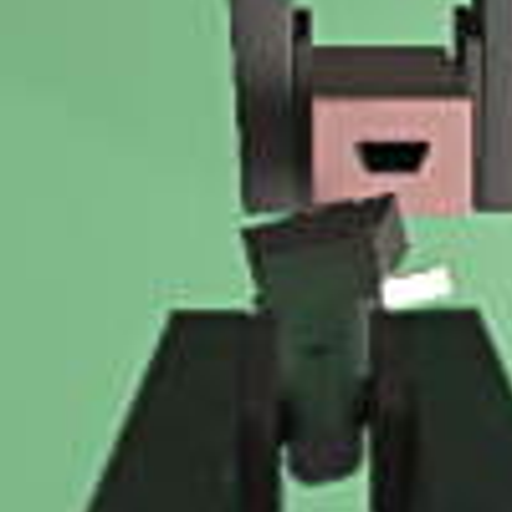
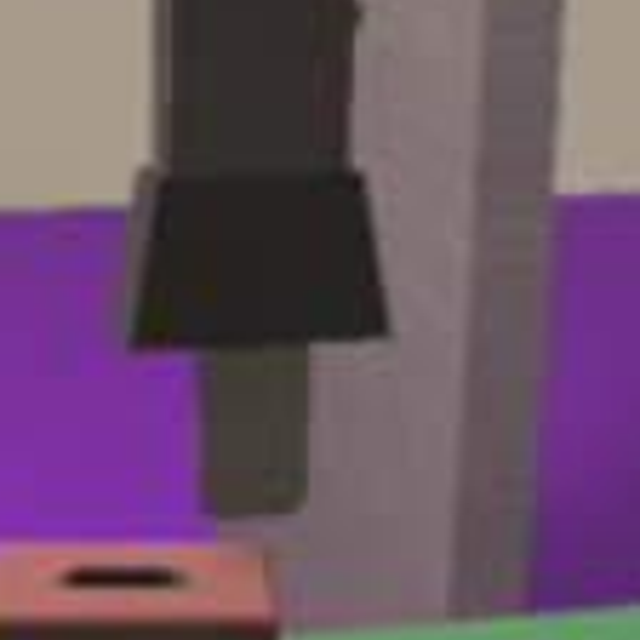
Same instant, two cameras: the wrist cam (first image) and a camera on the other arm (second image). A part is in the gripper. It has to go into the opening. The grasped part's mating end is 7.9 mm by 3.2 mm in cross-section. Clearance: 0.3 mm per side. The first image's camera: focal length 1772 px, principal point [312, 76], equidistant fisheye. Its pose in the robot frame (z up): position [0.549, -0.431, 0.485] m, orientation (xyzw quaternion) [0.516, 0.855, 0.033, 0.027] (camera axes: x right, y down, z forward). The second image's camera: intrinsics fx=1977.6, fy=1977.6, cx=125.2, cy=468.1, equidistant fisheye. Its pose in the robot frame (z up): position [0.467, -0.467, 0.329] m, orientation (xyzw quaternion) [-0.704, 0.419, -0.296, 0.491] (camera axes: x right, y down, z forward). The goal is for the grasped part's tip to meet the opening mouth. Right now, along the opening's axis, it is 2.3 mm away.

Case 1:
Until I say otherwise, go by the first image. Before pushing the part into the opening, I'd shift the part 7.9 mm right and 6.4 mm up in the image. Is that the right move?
No. Roll the part 13 deg clockwise, as seen from its back end. Then make that move, and guide it straight in.
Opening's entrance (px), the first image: [392, 157]
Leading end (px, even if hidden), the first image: [324, 214]
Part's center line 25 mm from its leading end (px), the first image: [324, 269]
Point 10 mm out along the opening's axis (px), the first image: [395, 175]
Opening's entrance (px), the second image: [125, 576]
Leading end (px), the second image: [244, 512]
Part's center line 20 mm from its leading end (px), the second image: [249, 216]
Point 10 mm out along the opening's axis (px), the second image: [125, 425]
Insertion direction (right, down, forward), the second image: [0.00, 0.96, 0.27]
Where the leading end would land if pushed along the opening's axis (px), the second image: [244, 545]
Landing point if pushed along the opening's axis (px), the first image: [324, 210]
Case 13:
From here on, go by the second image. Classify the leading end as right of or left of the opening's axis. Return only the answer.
Right
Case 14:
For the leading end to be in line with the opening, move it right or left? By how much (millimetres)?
7.8 mm left
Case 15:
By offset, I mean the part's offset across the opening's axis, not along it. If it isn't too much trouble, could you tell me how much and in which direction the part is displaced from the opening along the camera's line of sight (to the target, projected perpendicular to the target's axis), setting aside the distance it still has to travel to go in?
6.5 mm away from the camera
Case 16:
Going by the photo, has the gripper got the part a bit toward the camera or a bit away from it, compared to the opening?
A bit away from the camera, 6.5 mm.
